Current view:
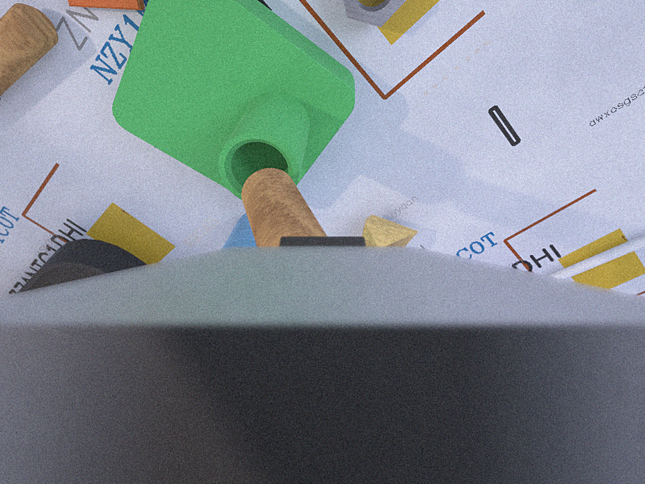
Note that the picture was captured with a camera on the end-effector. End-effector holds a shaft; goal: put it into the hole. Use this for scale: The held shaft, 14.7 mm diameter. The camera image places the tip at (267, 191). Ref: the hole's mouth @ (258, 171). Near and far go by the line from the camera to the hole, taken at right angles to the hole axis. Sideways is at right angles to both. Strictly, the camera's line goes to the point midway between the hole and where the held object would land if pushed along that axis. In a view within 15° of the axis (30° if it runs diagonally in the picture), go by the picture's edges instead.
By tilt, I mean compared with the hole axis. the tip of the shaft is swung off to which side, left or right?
left
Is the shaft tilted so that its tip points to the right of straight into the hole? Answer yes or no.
no
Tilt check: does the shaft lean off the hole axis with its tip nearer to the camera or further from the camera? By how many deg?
13 deg further
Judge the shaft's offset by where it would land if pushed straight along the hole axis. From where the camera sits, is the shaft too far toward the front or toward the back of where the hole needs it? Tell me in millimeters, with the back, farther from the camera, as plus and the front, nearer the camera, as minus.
+1 mm
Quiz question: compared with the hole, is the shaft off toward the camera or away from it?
Away from it
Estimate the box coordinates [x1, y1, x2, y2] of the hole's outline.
[229, 144, 287, 196]
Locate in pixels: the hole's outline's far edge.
(250, 194)
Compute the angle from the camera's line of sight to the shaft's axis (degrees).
26
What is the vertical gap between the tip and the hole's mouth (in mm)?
6
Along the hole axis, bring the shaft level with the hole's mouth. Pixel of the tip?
(271, 179)
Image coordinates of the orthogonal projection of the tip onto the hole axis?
(254, 182)
